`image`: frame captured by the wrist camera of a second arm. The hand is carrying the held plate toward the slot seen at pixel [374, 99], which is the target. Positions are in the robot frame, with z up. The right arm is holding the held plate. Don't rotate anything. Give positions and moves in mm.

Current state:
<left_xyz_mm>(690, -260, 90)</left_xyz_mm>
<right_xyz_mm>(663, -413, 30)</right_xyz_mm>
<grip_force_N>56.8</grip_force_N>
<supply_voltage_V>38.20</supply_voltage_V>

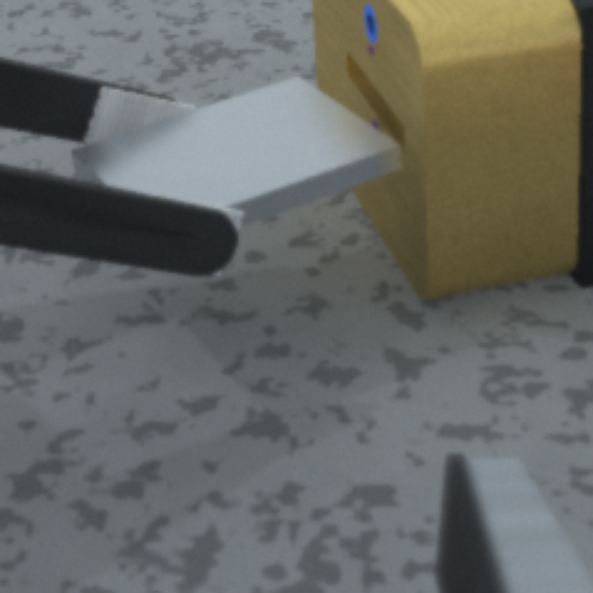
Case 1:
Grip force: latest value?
56.8 N
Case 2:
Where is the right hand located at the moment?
(663, -413, 30)
